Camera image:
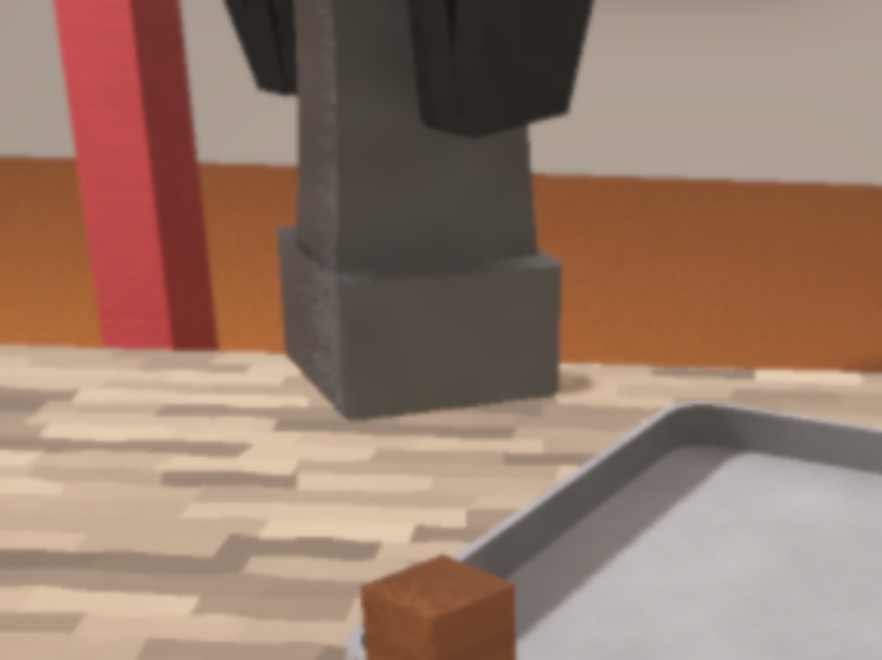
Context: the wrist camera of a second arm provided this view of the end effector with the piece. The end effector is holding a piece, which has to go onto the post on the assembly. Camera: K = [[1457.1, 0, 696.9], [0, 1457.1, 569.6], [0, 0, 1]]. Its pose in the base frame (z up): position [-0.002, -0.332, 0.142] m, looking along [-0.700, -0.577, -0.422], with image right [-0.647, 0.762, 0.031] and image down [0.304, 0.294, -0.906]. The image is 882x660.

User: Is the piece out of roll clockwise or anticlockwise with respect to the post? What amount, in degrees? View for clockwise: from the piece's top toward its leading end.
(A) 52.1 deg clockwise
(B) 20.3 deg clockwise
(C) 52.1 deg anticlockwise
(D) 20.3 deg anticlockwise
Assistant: B
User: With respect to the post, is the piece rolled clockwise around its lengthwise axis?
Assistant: Yes
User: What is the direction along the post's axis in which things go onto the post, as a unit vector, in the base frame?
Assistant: [0.00, 0.00, -1.00]
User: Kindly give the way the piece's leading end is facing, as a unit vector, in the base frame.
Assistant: [0.00, -0.03, -1.00]
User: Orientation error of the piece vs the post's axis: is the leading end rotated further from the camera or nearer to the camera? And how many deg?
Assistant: 1.5 deg further
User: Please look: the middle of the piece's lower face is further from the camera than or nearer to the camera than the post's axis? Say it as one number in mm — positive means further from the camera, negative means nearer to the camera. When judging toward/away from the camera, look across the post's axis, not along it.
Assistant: 8.7
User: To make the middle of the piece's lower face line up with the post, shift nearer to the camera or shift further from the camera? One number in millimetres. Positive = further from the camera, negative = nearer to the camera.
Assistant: -8.7
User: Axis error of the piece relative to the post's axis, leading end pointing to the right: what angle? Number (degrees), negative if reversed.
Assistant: -1.3
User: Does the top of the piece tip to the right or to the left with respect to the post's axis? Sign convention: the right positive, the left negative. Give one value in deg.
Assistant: 1.3
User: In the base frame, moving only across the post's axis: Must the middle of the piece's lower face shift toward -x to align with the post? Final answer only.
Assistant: No
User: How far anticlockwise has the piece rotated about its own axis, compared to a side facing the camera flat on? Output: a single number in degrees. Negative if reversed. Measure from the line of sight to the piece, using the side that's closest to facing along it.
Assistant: 19.2
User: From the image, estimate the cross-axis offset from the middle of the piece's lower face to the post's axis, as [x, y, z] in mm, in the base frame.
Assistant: [5.0, 7.2, 0.0]
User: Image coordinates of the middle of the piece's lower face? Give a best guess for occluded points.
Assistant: [419, 374]
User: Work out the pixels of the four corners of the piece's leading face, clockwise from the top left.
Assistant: [281, 353], [481, 333], [564, 396], [346, 424]
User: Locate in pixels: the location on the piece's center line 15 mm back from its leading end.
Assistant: [415, 208]
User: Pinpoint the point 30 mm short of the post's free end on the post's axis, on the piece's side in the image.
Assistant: [421, 253]
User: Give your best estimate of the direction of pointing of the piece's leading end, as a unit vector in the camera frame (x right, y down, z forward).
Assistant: [-0.06, 0.90, 0.44]
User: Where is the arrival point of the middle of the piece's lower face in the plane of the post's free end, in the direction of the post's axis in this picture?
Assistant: [428, 546]
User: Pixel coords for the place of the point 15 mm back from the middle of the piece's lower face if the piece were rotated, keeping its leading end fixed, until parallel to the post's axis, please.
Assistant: [411, 207]
